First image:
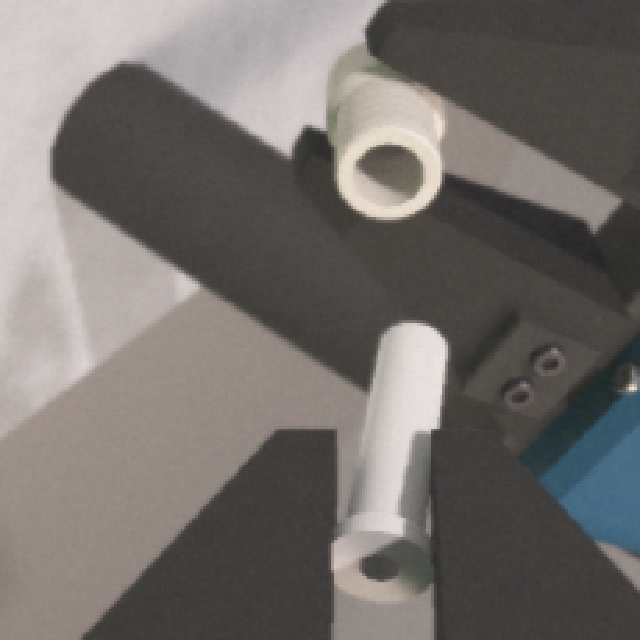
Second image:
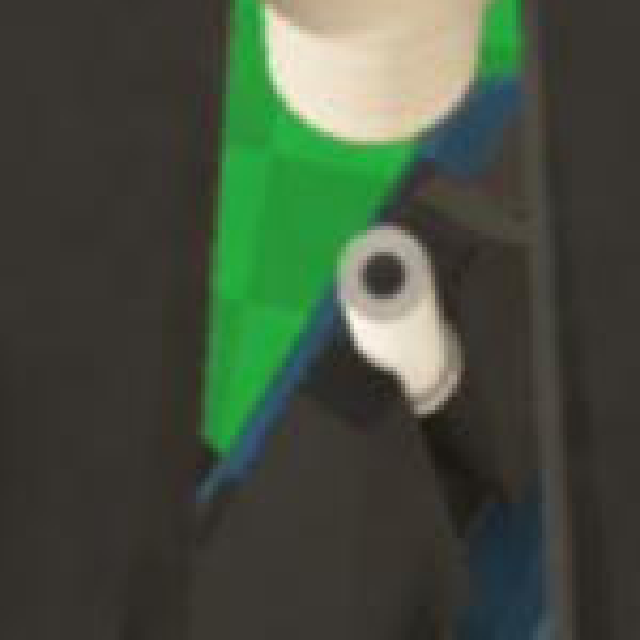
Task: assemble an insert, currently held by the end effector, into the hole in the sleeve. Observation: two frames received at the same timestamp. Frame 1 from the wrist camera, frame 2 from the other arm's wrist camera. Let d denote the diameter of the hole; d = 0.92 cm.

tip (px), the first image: (413, 348)
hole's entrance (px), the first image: (388, 175)
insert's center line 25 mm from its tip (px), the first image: (384, 532)
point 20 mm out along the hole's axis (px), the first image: (394, 268)
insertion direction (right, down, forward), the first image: [-0.04, -0.63, 0.77]
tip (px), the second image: (383, 275)
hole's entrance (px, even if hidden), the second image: (372, 44)
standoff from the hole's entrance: 31.2 mm
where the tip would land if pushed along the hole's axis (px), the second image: (390, 81)
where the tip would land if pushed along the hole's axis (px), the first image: (401, 191)
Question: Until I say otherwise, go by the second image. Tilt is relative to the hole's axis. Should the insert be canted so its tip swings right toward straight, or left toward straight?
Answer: Right
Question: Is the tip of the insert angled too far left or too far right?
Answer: Too far left
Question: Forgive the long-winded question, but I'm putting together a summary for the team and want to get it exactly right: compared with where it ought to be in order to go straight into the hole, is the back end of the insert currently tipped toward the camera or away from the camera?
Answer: Away
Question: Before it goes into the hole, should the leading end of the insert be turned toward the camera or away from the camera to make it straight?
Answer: away
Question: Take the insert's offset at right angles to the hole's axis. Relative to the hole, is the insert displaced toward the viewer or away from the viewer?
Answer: Toward the viewer
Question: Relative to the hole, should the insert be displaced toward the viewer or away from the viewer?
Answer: Away from the viewer
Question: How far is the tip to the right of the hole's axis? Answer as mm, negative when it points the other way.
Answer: 1.2
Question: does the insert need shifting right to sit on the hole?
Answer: no
